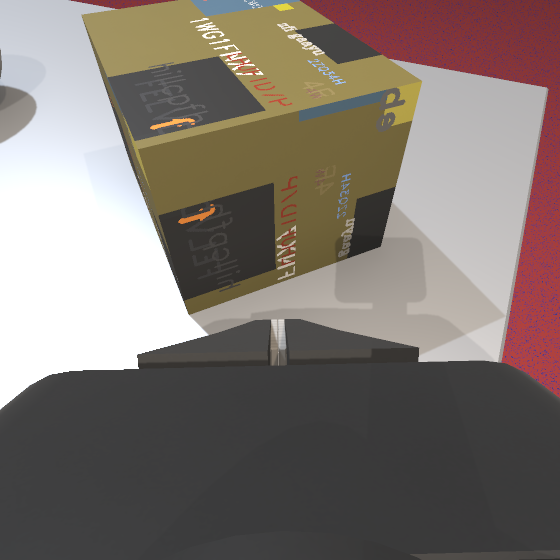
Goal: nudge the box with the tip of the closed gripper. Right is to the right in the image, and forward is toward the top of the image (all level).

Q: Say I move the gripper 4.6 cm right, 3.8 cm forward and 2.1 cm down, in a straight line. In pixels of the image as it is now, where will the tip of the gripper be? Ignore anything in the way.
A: (375, 296)

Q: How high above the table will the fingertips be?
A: 1.2 cm

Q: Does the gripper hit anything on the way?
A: No.
